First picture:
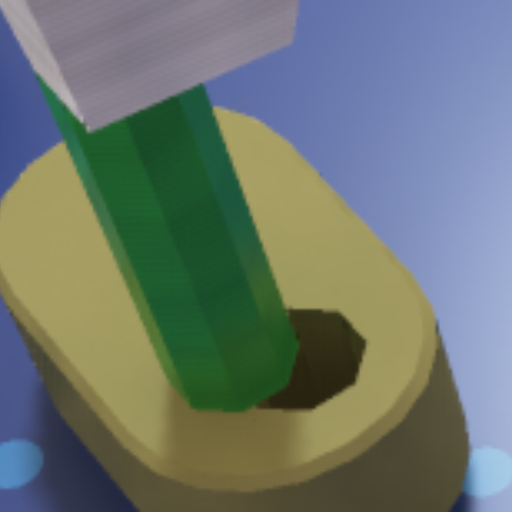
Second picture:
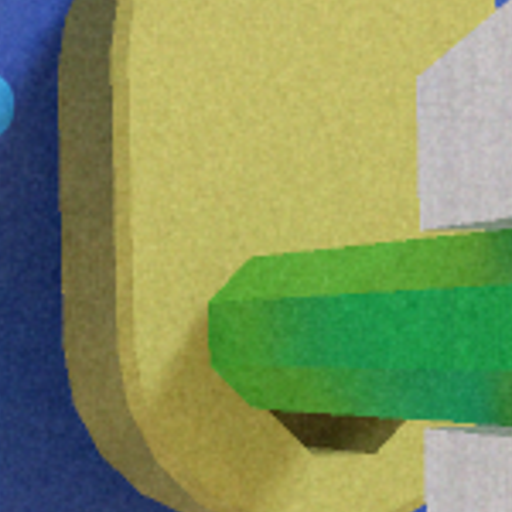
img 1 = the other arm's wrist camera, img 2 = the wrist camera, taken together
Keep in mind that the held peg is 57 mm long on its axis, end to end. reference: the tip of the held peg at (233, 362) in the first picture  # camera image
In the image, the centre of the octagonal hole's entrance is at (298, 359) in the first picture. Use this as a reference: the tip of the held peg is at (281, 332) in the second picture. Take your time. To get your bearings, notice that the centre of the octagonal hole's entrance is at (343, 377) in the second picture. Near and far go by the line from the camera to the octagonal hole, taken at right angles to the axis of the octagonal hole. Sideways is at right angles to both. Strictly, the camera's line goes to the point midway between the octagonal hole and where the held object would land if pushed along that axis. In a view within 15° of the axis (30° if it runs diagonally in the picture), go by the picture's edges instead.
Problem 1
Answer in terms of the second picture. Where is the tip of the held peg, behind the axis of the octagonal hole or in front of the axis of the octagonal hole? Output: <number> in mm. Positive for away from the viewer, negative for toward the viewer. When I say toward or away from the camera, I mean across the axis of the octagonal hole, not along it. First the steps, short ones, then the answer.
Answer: The second picture: tip at (281, 332), octagonal hole at (343, 377)
The first picture: tip at (233, 362), octagonal hole at (298, 359)
Let g be the gap along the axis, d the offset away from the second picture's camera, and s the offset downward in the second picture
s ≈ -2.7 mm
In the second picture it looks -3.7 mm out along the axis: 0.34 g + 0.94 d + 0.02 s = -3.7
In the first picture it looks 1.3 mm out along the axis: 0.67 g + 0.19 d - 0.72 s = 1.3
Solving: g = 0.2 mm, d = -3.9 mm
Answer: -3.9
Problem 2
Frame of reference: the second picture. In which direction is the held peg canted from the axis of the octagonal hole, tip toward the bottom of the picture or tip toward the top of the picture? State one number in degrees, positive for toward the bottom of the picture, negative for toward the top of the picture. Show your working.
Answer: Tip at (281, 332)
30 mm back along its center line: (482, 328)
If it were straight, that would be at (482, 328)
The difference has a component of 0.0 px toward the bottom of the picture
At about 20.59 px/mm, that's 0.0 / 20.59 = 0.0 mm
Its tail end leans asin(0.0 / 30) = 0° that way
Answer: 0
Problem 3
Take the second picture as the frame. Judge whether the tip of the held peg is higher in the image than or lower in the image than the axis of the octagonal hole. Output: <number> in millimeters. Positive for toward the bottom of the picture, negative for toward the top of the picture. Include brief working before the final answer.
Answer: Tip at (281, 332), octagonal hole at (343, 377)
Gap along the axis ≈ 0.2 mm
Pushed straight in, it lands at (280, 332)
Its miss has a component of 44.5 px toward the top of the picture
Scale that way ≈ 16.66 px/mm
Offset = 44.5 / 16.66 = 2.7 mm
Answer: -2.7
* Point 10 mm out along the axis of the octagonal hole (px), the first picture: (265, 268)
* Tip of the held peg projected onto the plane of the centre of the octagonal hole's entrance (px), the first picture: (233, 363)
